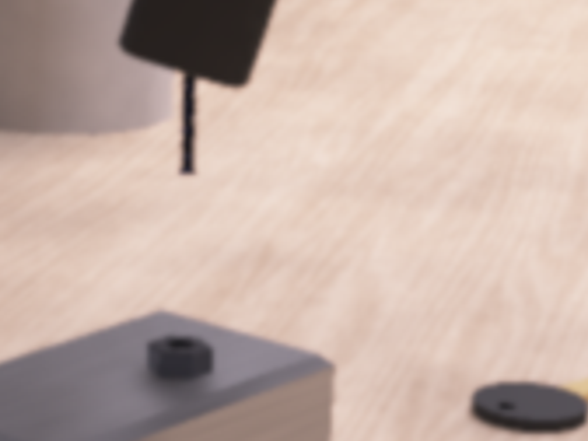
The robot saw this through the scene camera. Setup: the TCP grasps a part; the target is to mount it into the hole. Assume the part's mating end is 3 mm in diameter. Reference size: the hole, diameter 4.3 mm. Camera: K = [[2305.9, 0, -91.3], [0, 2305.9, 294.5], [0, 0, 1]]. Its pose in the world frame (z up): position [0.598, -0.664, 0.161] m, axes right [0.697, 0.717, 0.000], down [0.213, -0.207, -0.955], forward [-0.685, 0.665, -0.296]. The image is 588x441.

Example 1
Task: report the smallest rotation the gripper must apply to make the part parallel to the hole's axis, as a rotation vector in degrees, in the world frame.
[10, 9, 0]
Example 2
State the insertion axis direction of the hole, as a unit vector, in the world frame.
[0.00, 0.00, -1.00]
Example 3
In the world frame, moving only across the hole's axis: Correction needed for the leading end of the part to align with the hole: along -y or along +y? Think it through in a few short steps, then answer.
Move right ≈ -0.1 mm, along [0.78, 0.63, 0.00]
Move to the far side ≈ -2.6 mm, along [-0.63, 0.78, 0.00]
y: -0.1 × 0.63 + -2.6 × 0.78 = -2.1 mm
So: -y
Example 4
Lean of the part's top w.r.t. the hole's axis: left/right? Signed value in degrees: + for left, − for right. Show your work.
Lower end at (187, 174)
10 mm back along its center line: (188, 108)
If it were straight, that would be at (189, 110)
The difference has a component of 1.0 px left
At about 6.65 px/mm, that's 1.0 / 6.65 = 0.2 mm
Its top leans asin(0.2 / 10) = 1° that way, so its lower end points right
So: 1
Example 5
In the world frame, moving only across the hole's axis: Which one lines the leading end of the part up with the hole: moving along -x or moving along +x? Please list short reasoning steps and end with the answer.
Move right ≈ -0.1 mm, along [0.78, 0.63, 0.00]
Move to the far side ≈ -2.6 mm, along [-0.63, 0.78, 0.00]
x: -0.1 × 0.78 + -2.6 × -0.63 = 1.6 mm
So: +x
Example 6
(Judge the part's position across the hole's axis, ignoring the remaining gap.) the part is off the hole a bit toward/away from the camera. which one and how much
away, 2.6 mm
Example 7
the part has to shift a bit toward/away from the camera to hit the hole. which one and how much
toward, 2.6 mm
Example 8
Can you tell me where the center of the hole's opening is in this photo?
(180, 344)
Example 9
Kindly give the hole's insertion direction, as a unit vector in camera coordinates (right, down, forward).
[0.00, 0.96, 0.30]
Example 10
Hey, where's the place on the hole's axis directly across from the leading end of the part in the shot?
(186, 178)
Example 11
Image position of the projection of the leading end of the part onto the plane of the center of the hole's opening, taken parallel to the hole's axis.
(181, 338)
